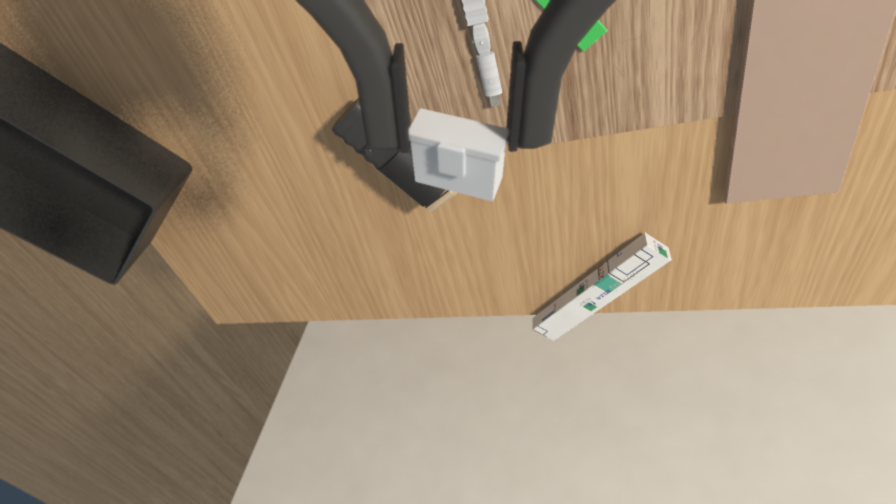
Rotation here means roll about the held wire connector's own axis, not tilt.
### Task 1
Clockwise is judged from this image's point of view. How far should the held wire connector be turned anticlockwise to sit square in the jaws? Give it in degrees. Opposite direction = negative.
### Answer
19
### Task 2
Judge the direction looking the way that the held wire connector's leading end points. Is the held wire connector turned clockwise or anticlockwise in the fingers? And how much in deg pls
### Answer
19 degrees clockwise
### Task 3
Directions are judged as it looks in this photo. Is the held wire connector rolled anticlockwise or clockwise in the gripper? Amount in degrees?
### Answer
19 degrees clockwise
